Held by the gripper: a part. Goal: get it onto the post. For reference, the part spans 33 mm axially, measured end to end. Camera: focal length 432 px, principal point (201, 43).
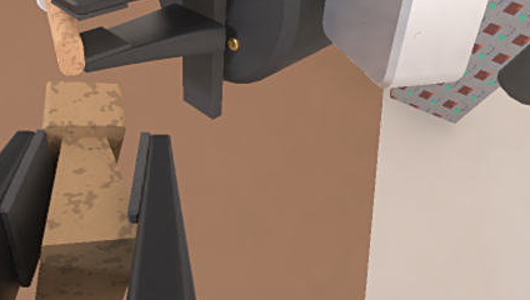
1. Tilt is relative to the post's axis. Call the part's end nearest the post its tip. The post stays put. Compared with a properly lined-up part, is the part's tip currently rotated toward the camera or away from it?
The tip is rotated 11° toward the camera.
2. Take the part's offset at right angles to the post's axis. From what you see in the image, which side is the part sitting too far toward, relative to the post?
The left
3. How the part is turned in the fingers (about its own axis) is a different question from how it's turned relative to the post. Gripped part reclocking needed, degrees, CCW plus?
+14°
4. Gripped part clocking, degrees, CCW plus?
-14°
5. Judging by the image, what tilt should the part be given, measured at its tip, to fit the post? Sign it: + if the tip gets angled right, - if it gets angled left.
-9°
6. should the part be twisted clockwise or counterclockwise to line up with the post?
counterclockwise
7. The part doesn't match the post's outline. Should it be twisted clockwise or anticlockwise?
anticlockwise
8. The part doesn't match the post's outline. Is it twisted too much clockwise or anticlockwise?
clockwise
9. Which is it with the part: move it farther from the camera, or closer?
Move it farther from the camera, 3 mm.
